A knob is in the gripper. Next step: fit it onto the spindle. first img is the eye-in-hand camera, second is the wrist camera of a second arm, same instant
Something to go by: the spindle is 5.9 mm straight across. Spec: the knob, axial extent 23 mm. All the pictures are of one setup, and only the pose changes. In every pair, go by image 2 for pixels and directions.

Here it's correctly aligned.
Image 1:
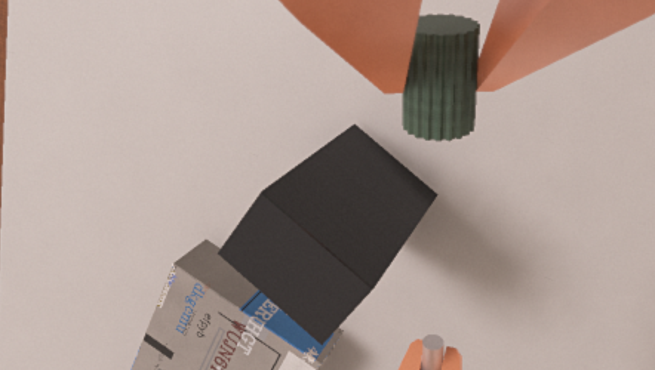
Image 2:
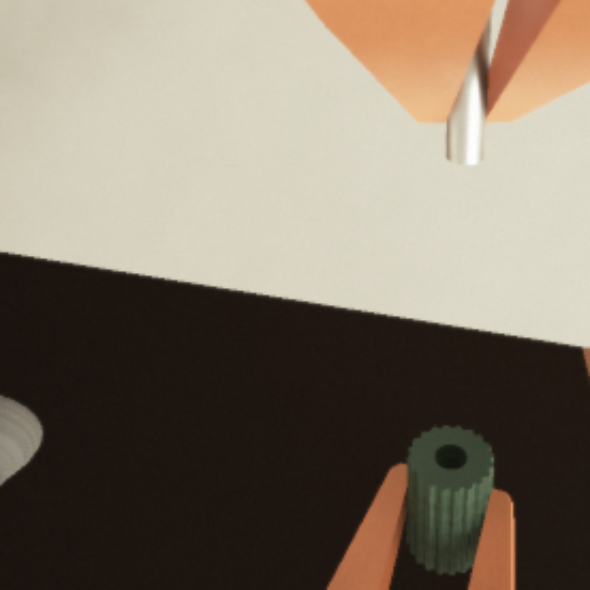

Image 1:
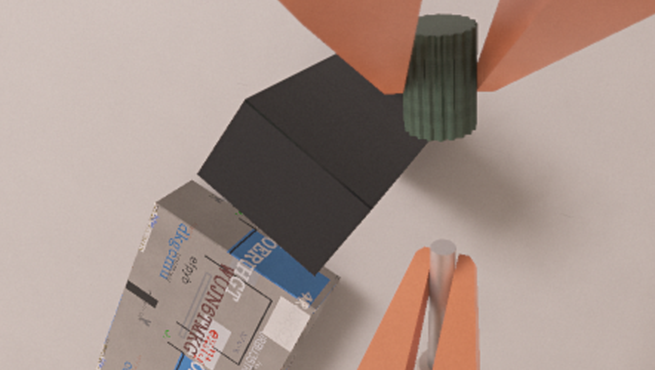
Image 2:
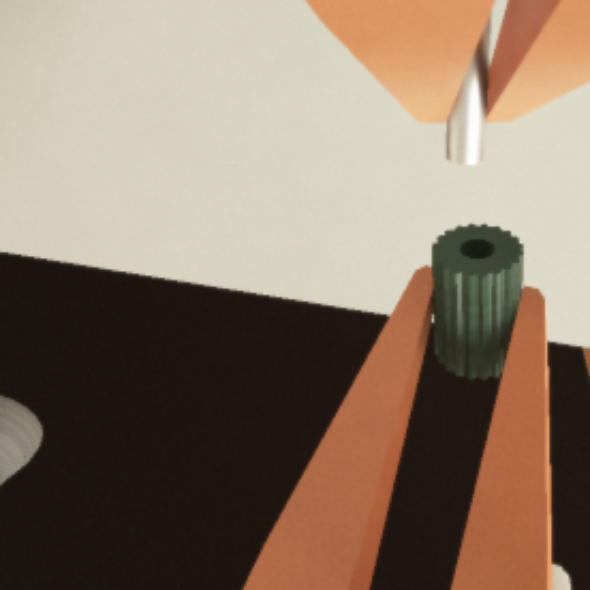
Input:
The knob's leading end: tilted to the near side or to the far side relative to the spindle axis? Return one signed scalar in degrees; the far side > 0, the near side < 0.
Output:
-1

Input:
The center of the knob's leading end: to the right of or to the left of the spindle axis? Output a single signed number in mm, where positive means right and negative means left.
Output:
2.9

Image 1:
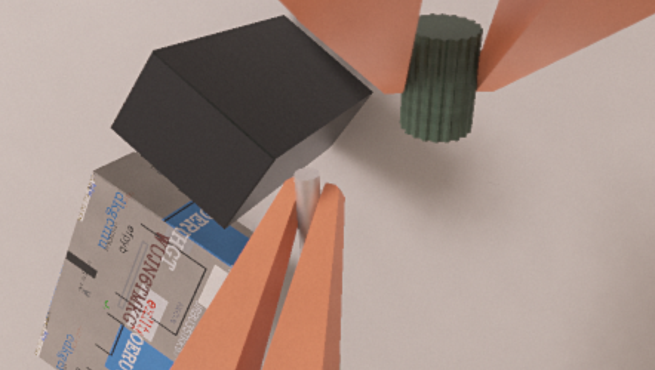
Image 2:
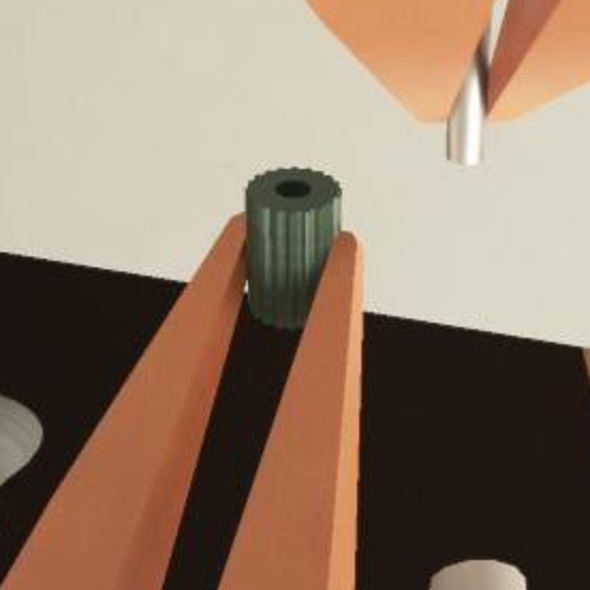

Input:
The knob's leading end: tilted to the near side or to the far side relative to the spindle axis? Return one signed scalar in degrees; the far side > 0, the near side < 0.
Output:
2

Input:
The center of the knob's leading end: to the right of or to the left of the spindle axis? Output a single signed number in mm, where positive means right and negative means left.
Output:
-27.5

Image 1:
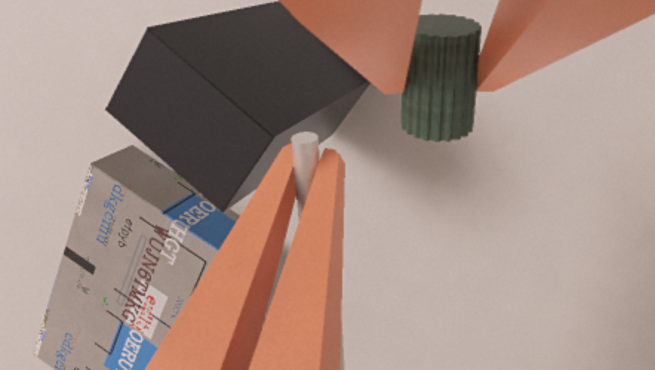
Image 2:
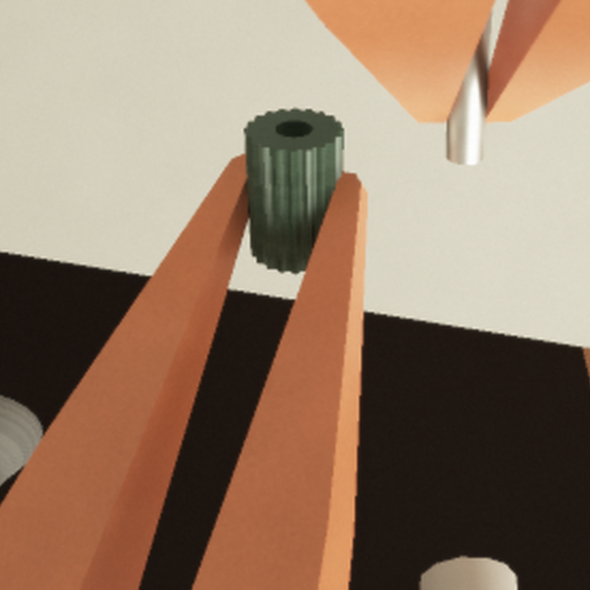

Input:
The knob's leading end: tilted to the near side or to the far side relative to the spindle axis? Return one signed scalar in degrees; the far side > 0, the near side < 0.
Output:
1

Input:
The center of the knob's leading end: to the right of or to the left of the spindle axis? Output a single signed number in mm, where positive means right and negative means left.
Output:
-26.9
